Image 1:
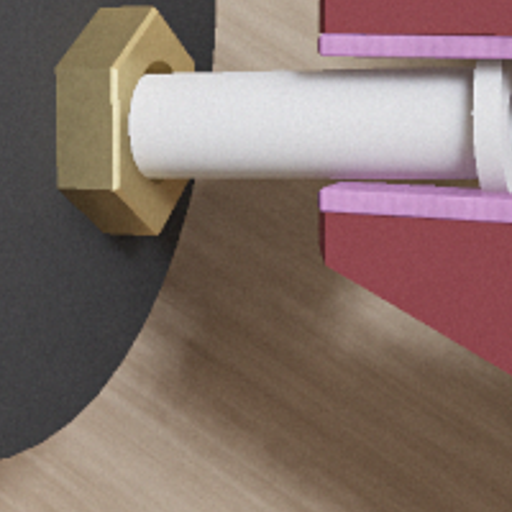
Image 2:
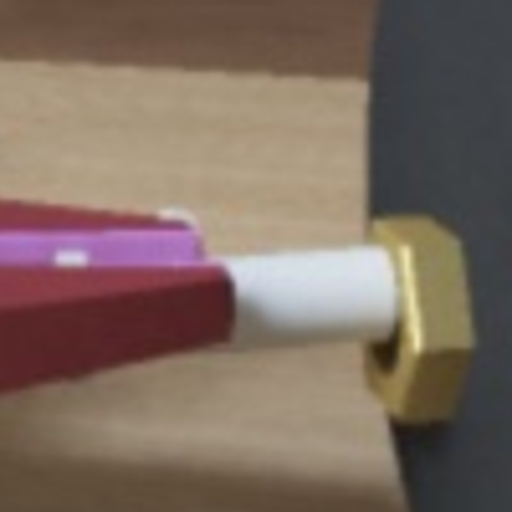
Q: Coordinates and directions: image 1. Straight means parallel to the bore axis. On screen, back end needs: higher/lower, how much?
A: Lower, 2°
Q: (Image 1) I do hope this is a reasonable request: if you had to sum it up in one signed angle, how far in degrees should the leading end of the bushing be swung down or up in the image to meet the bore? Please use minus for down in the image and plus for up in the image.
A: +2°
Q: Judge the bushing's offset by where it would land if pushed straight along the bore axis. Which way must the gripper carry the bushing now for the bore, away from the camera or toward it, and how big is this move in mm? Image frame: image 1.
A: Away from the camera, 2.6 mm.
